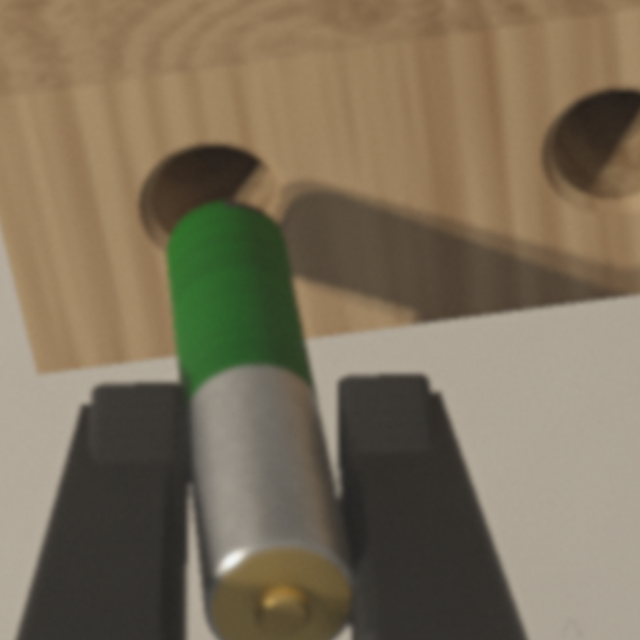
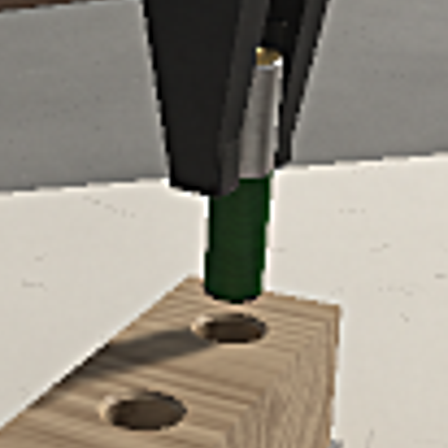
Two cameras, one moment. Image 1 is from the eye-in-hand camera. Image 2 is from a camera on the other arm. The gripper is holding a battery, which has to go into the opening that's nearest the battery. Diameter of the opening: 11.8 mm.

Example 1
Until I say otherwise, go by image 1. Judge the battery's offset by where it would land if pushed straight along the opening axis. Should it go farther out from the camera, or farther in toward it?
Farther out from the camera, 0.7 mm.

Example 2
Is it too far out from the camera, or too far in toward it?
Too far in toward the camera, 0.7 mm.

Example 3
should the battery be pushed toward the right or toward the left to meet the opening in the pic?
toward the left

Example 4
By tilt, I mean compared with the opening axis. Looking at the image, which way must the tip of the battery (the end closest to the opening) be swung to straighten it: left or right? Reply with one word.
right

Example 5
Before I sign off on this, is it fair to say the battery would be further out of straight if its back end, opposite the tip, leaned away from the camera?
No

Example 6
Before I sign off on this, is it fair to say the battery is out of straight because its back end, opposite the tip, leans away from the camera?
No

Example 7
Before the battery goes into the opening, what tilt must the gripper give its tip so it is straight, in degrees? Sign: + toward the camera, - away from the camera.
+4°
